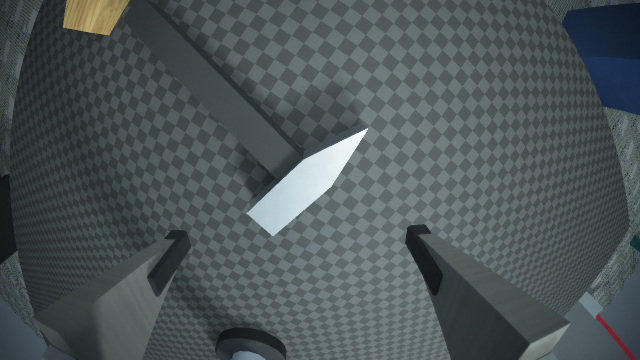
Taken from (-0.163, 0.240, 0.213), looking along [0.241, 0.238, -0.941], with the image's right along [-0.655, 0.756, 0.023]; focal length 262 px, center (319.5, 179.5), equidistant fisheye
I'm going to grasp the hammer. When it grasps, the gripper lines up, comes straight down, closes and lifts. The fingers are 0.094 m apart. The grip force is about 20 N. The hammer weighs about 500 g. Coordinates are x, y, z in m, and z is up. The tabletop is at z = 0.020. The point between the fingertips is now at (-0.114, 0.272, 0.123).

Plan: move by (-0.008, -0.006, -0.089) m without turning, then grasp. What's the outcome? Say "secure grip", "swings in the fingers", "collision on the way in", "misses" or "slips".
slips
